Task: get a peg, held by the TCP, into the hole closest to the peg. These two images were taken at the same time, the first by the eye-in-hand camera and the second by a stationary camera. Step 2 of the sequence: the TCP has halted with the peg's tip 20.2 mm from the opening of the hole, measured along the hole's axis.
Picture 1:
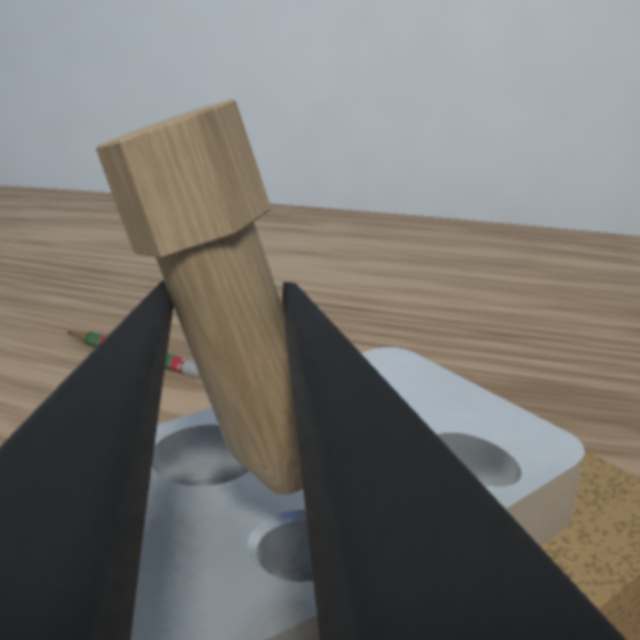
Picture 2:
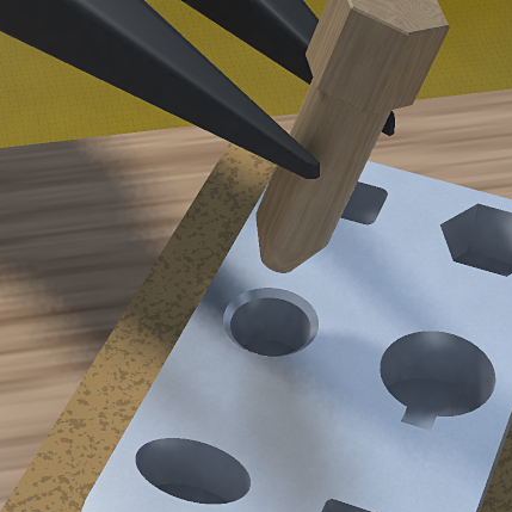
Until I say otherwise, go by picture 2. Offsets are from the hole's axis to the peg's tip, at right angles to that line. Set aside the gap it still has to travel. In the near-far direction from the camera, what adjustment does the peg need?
Move it nearer the camera.
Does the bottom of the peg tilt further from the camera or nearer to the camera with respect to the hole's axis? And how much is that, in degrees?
6° nearer
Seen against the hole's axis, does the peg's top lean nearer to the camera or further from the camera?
further
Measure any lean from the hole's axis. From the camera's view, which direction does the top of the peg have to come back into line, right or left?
Left
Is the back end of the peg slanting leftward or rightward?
It slants rightward.
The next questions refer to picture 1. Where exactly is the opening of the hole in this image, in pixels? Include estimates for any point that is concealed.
(303, 543)
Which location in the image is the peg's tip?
(291, 482)
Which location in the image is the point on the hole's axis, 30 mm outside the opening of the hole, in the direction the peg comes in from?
(301, 439)
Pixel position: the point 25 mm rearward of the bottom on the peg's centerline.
(256, 384)
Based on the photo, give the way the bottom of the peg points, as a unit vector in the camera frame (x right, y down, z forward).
[0.31, 0.92, 0.23]
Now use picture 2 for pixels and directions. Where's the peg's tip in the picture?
(277, 261)
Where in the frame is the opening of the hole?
(270, 321)
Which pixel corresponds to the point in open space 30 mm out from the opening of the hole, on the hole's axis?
(277, 242)
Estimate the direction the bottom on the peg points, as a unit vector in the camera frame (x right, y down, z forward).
[-0.27, 0.69, 0.67]
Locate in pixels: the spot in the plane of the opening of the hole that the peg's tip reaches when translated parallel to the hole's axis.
(272, 313)
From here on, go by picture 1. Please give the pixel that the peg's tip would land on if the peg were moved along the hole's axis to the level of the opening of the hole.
(293, 550)
